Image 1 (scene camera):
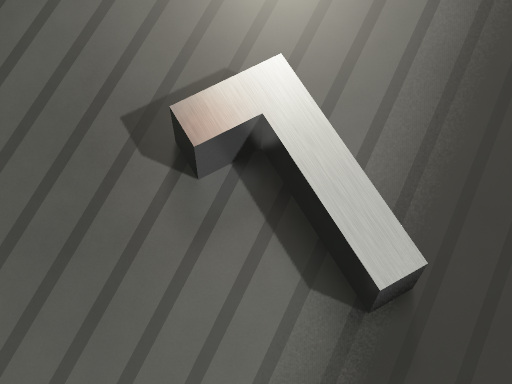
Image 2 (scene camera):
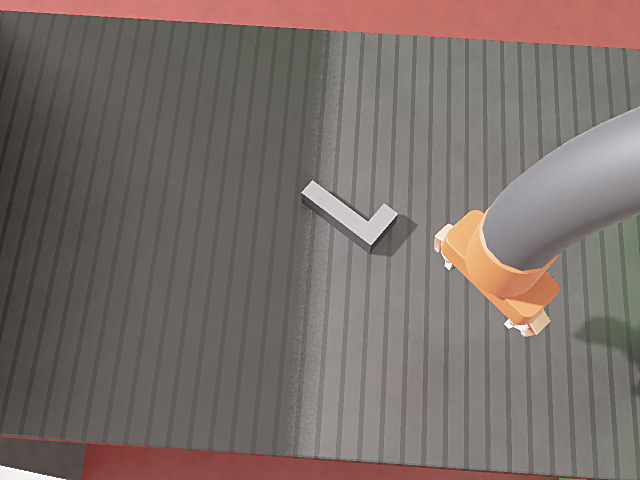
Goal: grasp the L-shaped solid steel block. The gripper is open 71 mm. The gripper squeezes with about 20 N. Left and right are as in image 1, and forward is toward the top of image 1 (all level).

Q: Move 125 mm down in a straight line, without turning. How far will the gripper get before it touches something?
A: All the way
